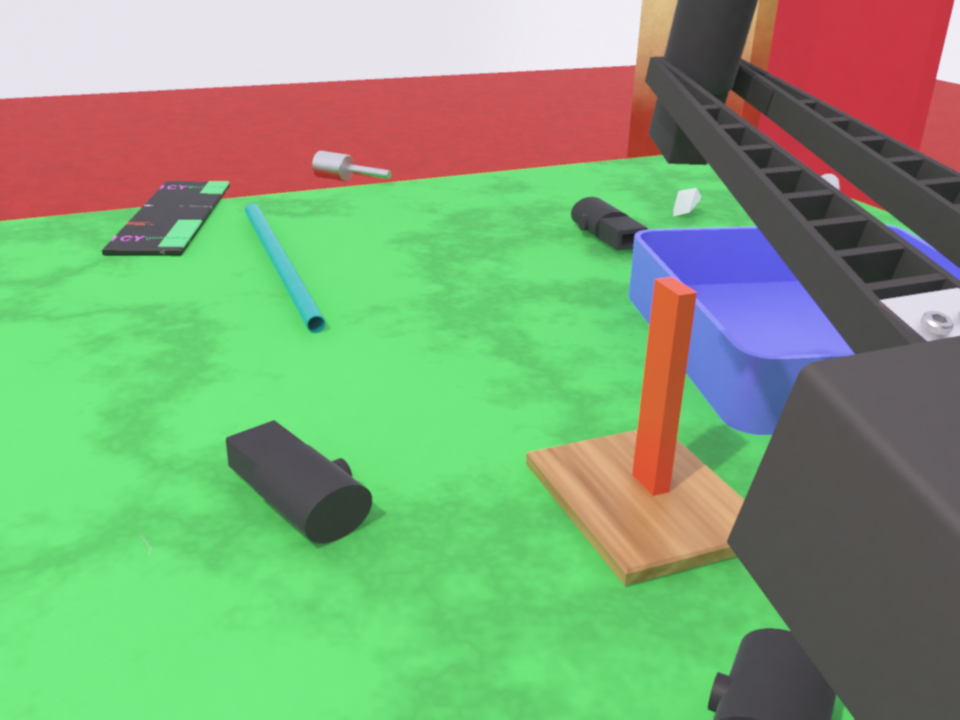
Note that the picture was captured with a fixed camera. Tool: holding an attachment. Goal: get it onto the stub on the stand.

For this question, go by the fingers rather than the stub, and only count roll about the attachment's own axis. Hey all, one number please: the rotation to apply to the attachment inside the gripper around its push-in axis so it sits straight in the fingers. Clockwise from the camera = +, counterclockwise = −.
-12°
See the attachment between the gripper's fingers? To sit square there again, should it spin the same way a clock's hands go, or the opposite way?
It should spin the opposite way to a clock's hands, by 12°.
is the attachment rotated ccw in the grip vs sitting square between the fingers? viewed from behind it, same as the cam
no
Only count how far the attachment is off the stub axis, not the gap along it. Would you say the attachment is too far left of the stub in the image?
Yes
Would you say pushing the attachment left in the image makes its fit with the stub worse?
Yes
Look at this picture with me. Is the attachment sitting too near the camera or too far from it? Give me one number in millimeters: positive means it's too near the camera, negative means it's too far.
-4 mm
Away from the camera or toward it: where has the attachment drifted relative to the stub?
Away from it
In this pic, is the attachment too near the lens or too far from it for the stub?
Too far
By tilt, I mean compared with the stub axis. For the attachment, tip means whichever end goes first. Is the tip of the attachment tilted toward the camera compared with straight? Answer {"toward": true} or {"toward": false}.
{"toward": false}
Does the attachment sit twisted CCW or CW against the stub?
It sits twisted 12° CW.
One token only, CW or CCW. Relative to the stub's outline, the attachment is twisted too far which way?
CW
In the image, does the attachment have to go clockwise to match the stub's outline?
No.
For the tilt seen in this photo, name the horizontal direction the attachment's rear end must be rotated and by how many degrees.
Left, 8°
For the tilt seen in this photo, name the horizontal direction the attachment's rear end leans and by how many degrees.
Right, 8°
